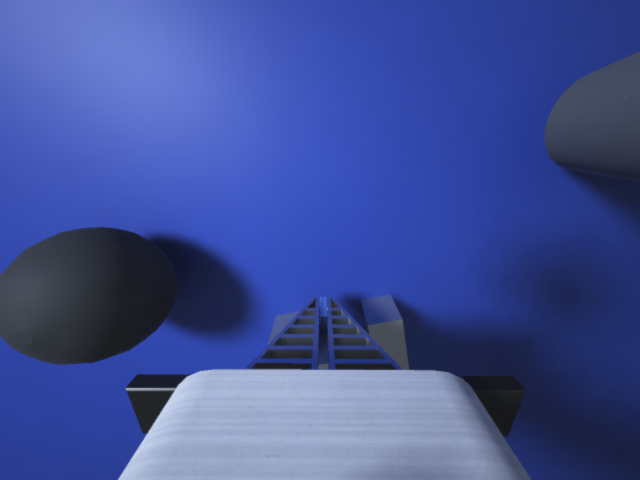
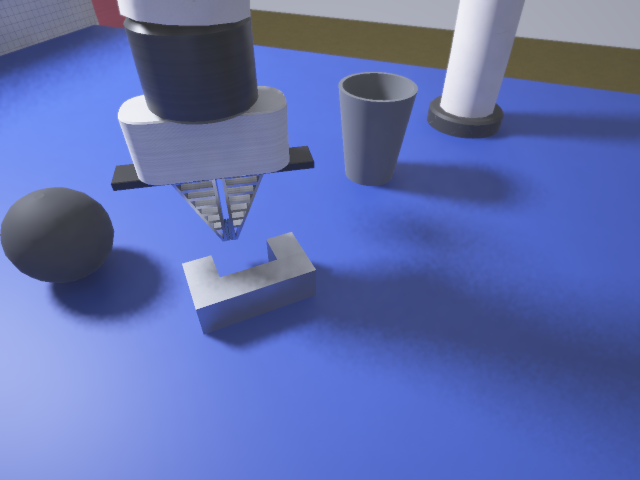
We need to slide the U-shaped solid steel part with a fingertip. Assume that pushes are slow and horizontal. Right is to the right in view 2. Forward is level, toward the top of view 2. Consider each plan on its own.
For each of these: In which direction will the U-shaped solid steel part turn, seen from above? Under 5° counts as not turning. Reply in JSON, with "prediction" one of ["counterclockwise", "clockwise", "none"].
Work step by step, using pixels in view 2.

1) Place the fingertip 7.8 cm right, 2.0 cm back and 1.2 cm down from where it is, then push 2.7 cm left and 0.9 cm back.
Center of mass: (252, 283)
Path: (331, 268) to (295, 276)
The line of the push goes through the center of mass.
That leaves almost no lever to turn it.
Answer: {"prediction": "none"}

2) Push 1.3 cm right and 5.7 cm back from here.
Center of mass: (252, 283)
Path: (230, 238) to (235, 294)
Looking along the push, its line passes 1.2 cm right of the center of mass.
Pushing on the right turns it counterclockwise.
Answer: {"prediction": "counterclockwise"}

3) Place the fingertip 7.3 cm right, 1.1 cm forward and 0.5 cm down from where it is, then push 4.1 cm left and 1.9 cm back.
Center of mass: (252, 283)
Path: (324, 234) to (271, 250)
Looking along the push, its line passes 2.4 cm right of the center of mass.
Pushing on the right turns it counterclockwise.
Answer: {"prediction": "counterclockwise"}
